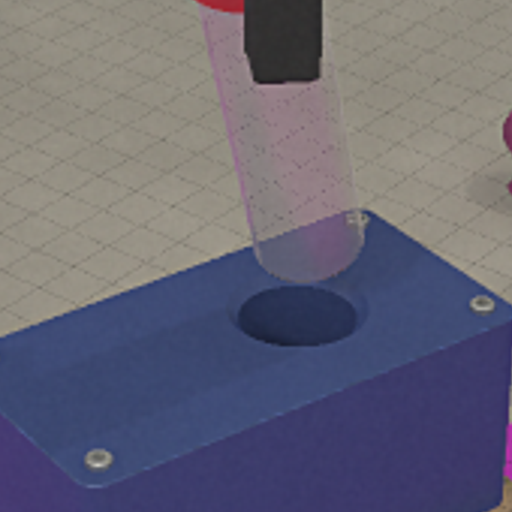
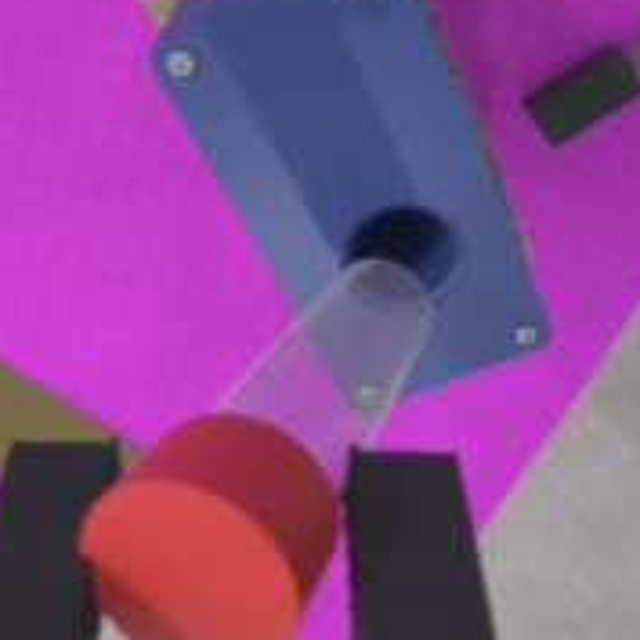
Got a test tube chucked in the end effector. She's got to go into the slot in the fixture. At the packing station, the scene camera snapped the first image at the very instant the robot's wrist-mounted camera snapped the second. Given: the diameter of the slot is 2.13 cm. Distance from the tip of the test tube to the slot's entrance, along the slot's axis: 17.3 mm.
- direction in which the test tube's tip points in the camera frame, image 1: [0.16, 0.59, 0.80]
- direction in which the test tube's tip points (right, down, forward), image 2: [0.33, -0.47, 0.82]
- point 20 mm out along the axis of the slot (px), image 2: [418, 315]
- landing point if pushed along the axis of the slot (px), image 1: [307, 326]

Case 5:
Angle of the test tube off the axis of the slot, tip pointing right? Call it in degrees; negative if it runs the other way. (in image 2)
+15.0

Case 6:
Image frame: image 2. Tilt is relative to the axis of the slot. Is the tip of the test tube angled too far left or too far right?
Too far right

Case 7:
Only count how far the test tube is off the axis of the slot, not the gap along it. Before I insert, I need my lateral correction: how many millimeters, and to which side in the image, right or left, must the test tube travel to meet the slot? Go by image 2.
6.3 mm, right

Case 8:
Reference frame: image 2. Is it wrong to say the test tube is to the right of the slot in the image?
Yes
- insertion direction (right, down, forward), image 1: [0.00, 0.84, 0.55]

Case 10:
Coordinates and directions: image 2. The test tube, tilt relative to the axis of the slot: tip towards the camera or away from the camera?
away

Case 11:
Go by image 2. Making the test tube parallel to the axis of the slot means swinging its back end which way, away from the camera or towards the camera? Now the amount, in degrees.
away, 16.8°
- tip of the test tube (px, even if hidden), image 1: [309, 242]
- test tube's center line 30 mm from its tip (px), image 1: [285, 127]
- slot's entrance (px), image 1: [297, 307]
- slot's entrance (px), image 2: [404, 261]
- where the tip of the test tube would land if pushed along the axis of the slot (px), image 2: [372, 263]
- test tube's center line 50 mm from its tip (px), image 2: [294, 431]
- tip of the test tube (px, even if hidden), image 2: [380, 309]

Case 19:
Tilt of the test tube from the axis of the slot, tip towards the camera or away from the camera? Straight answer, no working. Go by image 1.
away

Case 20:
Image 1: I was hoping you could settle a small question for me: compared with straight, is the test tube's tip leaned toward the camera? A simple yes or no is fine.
No
